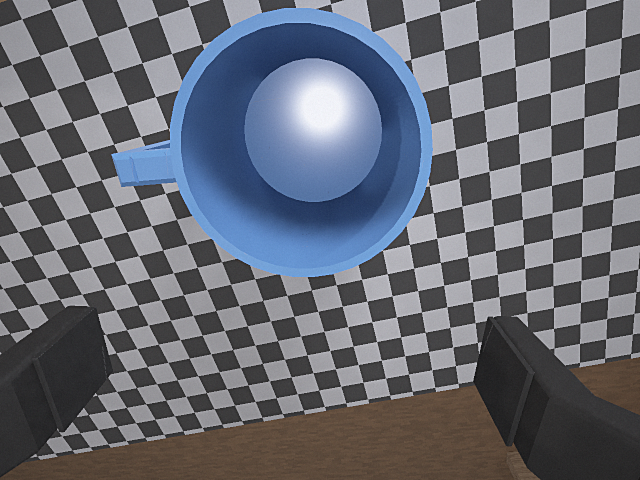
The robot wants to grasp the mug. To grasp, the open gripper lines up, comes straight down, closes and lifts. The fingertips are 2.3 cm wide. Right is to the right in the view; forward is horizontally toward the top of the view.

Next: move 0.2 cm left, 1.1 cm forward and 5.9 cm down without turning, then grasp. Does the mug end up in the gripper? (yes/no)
no

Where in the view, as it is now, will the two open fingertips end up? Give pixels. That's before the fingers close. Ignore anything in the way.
(176, 233) and (425, 238)

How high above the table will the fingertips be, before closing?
6.2 cm

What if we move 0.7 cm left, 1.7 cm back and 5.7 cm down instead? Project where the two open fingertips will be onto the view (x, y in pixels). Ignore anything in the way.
(173, 291) and (409, 296)

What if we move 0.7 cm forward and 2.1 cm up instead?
(43, 375) and (522, 389)

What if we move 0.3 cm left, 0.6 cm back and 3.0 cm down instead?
(148, 301) and (437, 308)

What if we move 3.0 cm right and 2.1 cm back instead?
(213, 396) and (564, 406)

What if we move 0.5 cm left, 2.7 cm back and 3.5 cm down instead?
(158, 339) and (421, 346)

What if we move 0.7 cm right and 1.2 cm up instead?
(103, 370) and (526, 382)
